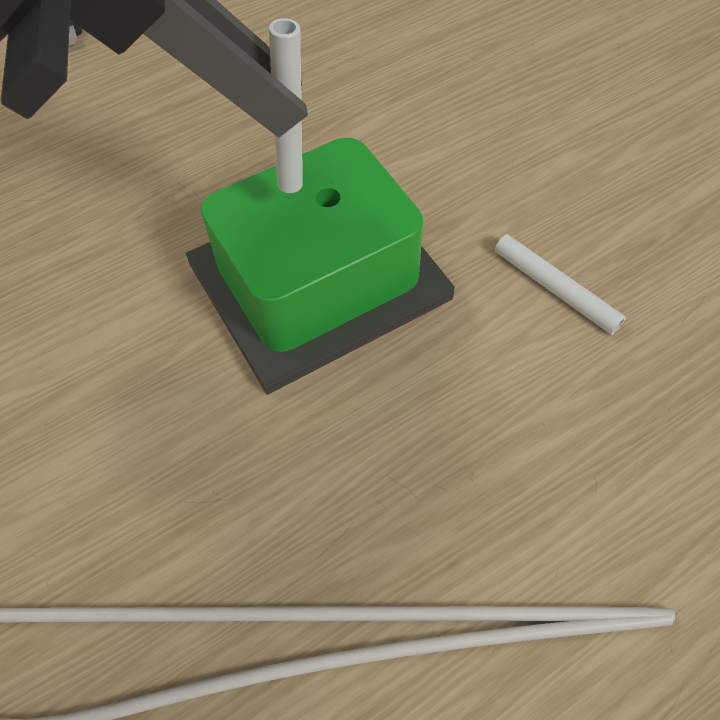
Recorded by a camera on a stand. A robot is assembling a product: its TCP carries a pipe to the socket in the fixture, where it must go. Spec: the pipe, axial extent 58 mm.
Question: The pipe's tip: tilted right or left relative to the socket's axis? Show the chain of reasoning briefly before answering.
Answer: Tip at (289, 183)
50 mm back along its center line: (285, 53)
If it were straight, that would be at (271, 58)
The difference has a component of 14.4 px right
At about 3.54 px/mm, that's 14.4 / 3.54 = 4.1 mm
Its upper end leans asin(4.1 / 50) = 5° that way, so its tip points left
So: left
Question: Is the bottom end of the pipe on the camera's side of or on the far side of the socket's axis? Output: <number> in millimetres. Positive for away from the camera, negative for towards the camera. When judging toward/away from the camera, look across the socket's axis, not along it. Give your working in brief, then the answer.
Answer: Tip at (289, 183), socket at (328, 197)
Gap along the axis ≈ 14.8 mm
Pushed straight in, it lands at (294, 213)
Its miss has a component of 11.7 px towards the camera
Scale that way ≈ 2.1 px/mm
Offset = 11.7 / 2.1 = 5.6 mm
So: -5.6
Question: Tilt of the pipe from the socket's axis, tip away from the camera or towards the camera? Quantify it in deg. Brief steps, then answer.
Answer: Tip at (289, 183)
50 mm back along its center line: (285, 53)
If it were straight, that would be at (271, 58)
The difference has a component of 4.4 px away from the camera
At about 2.31 px/mm, that's 4.4 / 2.31 = 1.9 mm
Its upper end leans asin(1.9 / 50) = 2° that way, so its tip points towards the camera
So: 2 degrees towards
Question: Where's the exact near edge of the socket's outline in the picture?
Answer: (329, 207)
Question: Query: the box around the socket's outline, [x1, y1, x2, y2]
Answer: [315, 188, 340, 207]
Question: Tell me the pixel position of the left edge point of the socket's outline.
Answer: (315, 198)
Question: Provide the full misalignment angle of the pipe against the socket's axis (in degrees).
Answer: 5
